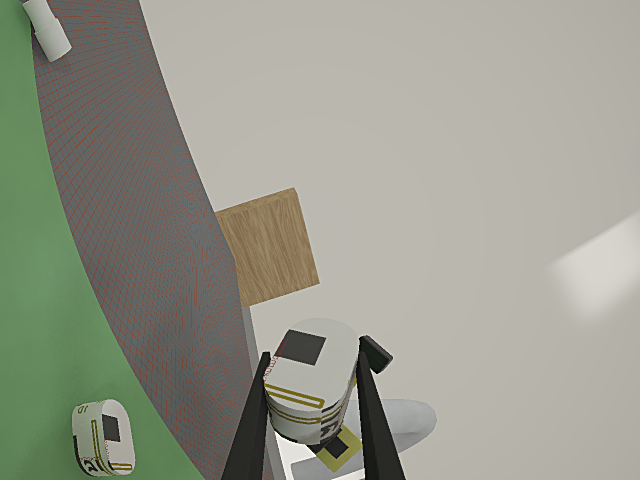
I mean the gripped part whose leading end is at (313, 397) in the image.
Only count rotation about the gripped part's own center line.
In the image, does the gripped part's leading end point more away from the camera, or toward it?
Away
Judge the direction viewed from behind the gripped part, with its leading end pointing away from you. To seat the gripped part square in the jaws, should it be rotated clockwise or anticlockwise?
Anticlockwise
